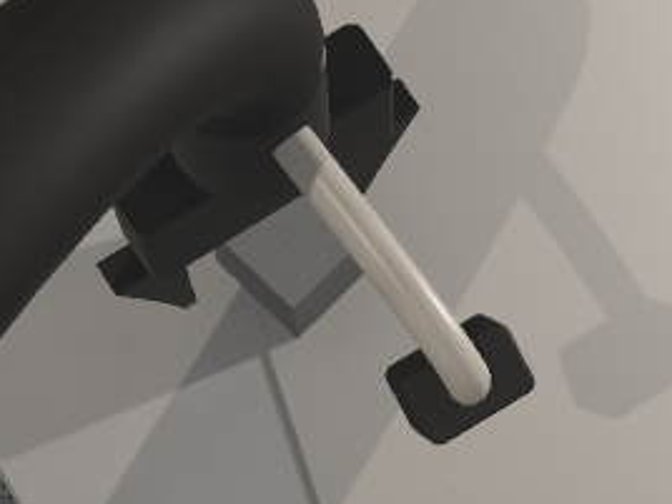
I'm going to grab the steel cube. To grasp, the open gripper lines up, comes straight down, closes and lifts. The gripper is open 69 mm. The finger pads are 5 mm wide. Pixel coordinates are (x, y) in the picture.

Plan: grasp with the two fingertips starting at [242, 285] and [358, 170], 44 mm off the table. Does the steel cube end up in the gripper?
Yes.
